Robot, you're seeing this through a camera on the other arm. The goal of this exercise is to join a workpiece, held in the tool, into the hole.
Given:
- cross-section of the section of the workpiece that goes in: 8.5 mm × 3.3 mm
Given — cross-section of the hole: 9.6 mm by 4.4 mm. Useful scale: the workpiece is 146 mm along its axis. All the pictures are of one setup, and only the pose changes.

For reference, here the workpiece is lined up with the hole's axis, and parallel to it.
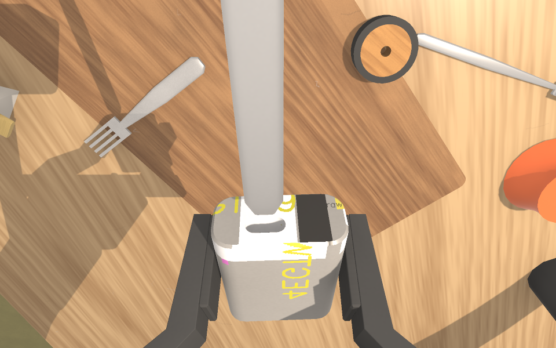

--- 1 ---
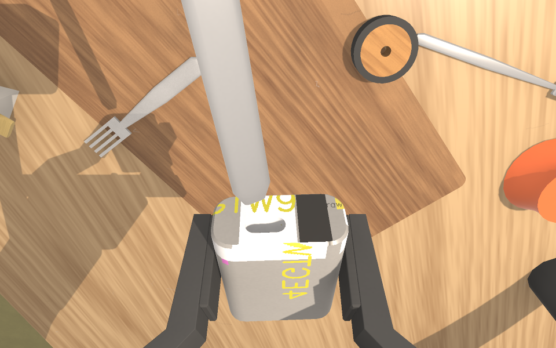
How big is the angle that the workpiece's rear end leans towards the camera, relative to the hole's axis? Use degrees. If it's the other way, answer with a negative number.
-6
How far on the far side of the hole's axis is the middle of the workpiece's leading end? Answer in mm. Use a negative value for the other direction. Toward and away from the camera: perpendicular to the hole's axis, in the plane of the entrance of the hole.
1.3
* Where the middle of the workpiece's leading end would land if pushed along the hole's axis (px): [256, 221]
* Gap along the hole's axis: 7.9 mm

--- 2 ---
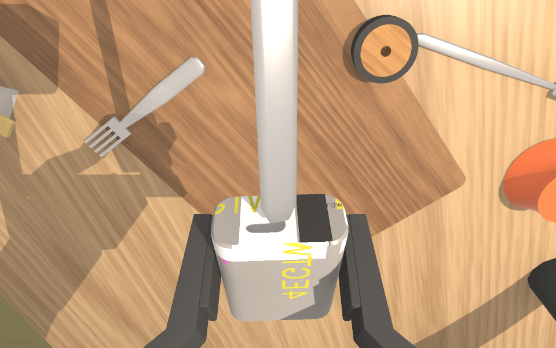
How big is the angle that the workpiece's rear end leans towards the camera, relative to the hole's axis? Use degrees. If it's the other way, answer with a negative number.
-17
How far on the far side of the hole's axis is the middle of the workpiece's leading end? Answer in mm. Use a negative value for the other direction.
0.5
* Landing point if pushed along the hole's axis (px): [279, 222]
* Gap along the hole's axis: 1.2 mm

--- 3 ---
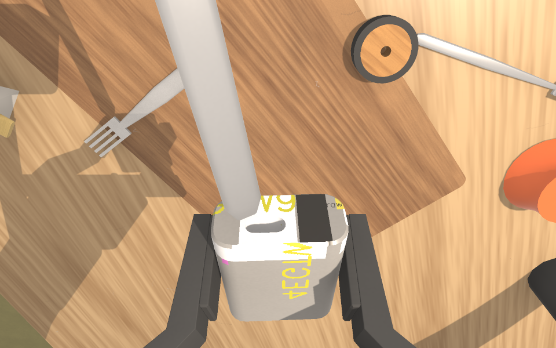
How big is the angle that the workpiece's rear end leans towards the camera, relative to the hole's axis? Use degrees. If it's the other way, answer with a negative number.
-6
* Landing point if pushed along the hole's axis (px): [247, 225]
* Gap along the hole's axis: 4.2 mm

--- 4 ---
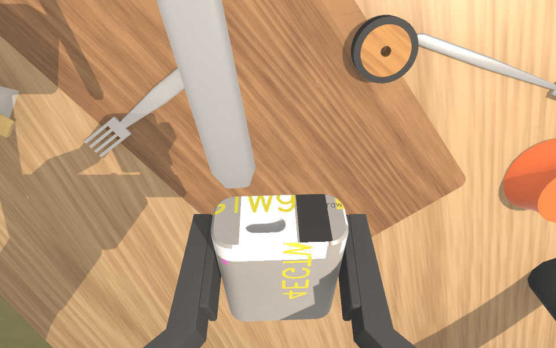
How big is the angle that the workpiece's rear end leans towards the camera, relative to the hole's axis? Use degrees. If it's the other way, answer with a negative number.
-5
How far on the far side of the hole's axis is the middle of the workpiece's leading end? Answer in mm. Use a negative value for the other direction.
-2.3
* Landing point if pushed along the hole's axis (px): [244, 235]
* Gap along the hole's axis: 17.2 mm

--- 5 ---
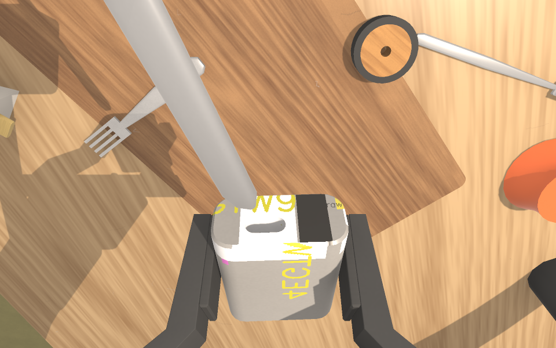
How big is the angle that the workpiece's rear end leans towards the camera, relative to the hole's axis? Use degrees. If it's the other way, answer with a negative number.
-3
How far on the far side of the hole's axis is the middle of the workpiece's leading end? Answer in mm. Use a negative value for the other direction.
0.0
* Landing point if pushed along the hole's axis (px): [248, 226]
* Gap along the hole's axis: 7.9 mm

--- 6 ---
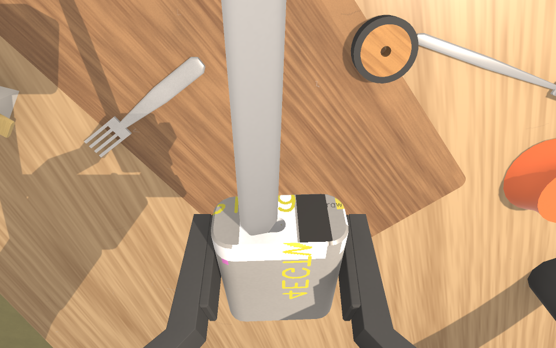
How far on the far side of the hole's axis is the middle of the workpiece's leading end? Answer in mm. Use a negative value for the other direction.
-1.8
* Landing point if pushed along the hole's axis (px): [259, 231]
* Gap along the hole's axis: 0.2 mm

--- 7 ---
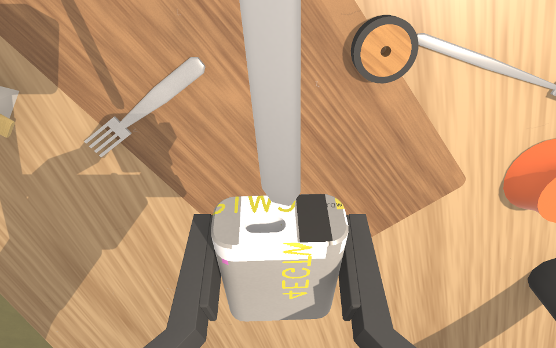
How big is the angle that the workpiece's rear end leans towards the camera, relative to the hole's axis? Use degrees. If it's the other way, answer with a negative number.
1
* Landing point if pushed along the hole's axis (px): [281, 224]
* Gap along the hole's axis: 8.6 mm
